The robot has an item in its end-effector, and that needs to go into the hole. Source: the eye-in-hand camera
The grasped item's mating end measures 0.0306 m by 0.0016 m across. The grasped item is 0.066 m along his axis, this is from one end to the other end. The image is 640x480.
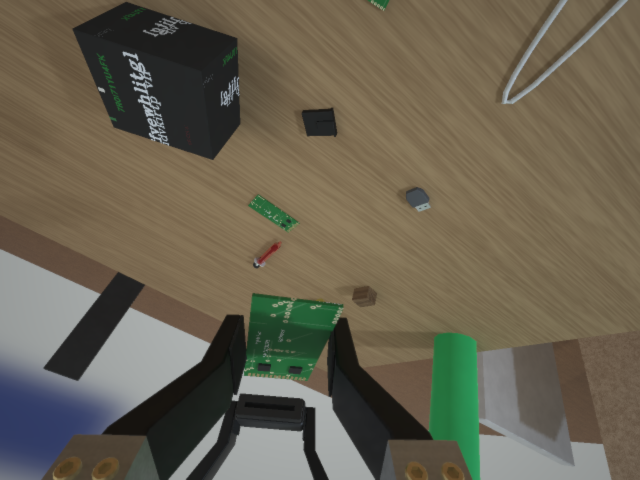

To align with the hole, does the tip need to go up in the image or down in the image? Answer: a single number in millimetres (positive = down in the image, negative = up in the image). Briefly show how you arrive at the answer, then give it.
Tip at [276, 376], hole at [269, 406]
Gap along the axis ≈ 64.6 mm
Pushed straight in, it lands at [283, 410]
Its miss has a component of 4.4 px down in the image
Scale that way ≈ 1.73 px/mm
Offset = 4.4 / 1.73 = 2.5 mm
So: -2.5
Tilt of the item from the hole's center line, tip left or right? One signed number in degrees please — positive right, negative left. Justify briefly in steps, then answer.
Tip at [276, 376]
50 mm back along its center line: [291, 325]
If it were straight, that would be at [266, 330]
The difference has a component of 24.2 px right
At about 2.76 px/mm, that's 24.2 / 2.76 = 8.8 mm
Its tail end leans asin(8.8 / 50) = 10° that way, so its tip points left
So: -10
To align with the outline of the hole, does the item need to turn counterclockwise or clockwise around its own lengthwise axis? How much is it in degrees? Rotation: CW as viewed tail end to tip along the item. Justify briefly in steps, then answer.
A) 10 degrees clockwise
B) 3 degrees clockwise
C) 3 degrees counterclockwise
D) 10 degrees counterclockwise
Across its tip, its midline runs from [243, 374] to [307, 379]
Matched to the hole, that would run from [244, 372] to [307, 381]
So it's rolled about 3° counterclockwise
So: B
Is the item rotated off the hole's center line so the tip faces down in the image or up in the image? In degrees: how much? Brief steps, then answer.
Tip at [276, 376]
50 mm back along its center line: [291, 325]
If it were straight, that would be at [266, 330]
The difference has a component of 6.5 px up in the image
At about 2.57 px/mm, that's 6.5 / 2.57 = 2.5 mm
Its tail end leans asin(2.5 / 50) = 3° that way, so its tip points down in the image
So: 3 degrees down
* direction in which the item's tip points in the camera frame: [-0.21, 0.68, 0.70]
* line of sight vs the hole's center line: 15 degrees
